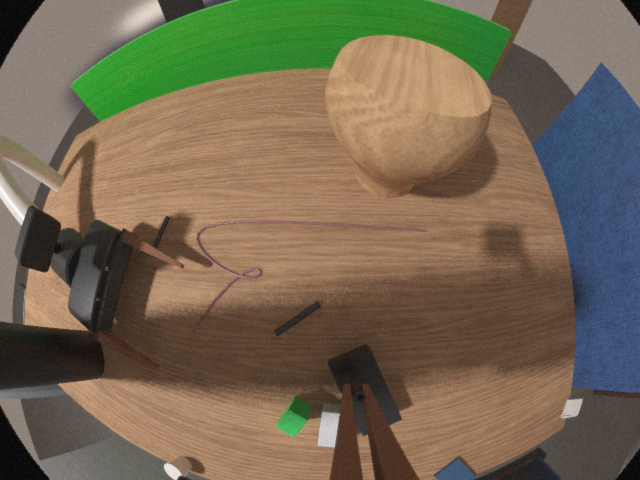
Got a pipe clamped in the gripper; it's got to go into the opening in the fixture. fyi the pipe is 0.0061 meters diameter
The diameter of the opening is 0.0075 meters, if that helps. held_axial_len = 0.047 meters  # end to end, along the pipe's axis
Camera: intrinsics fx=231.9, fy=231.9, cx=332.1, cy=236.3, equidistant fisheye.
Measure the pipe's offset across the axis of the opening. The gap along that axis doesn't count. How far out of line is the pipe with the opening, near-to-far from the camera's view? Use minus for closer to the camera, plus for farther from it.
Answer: -3.4 mm
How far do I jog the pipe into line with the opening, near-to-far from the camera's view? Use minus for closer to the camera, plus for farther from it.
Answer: +3.4 mm
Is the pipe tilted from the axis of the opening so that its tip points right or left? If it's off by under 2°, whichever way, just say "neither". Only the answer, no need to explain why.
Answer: left
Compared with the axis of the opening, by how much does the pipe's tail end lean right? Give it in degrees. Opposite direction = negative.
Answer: 4.7
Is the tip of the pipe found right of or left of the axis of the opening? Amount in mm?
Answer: left, 1.1 mm
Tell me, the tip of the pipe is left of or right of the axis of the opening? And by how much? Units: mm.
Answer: left, 1.1 mm
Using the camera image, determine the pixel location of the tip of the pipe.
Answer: (347, 376)
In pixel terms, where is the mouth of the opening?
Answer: (349, 380)
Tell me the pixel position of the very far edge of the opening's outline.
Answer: (351, 384)
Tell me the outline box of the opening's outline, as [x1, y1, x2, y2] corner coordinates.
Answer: [344, 375, 355, 384]
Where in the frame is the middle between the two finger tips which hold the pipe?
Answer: (355, 388)
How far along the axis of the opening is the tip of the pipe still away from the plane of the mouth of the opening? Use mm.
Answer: Hard to tell at this size: probably 0 to 11 mm. A closer look would help.
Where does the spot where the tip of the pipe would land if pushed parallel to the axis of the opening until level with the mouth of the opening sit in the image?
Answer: (347, 376)
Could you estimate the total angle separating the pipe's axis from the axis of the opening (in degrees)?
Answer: 4.7°
